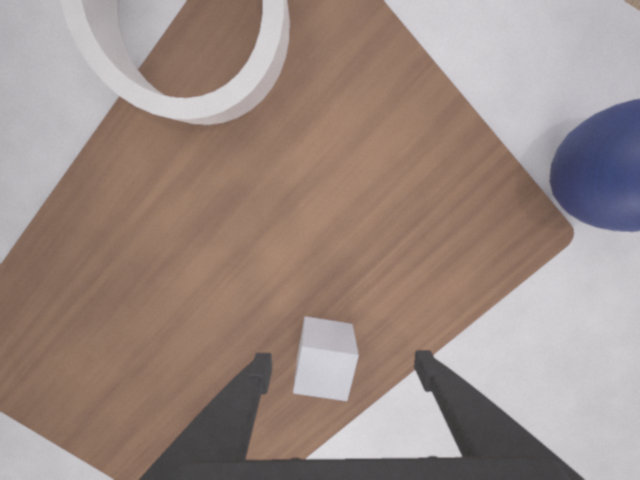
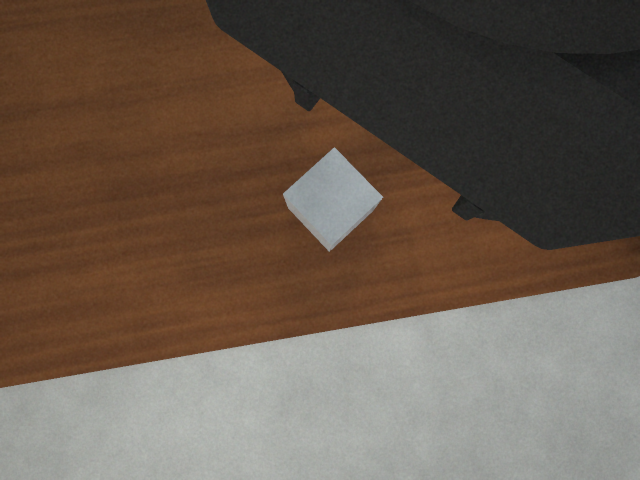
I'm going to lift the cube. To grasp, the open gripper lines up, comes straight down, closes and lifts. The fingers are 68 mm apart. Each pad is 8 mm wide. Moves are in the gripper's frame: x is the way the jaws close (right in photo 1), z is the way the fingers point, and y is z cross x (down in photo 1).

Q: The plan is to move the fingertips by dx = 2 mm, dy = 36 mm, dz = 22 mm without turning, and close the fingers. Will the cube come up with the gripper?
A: Yes.

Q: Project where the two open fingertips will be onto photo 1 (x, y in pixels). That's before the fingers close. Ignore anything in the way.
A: (285, 389) and (401, 387)

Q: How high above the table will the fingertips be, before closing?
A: 27 mm
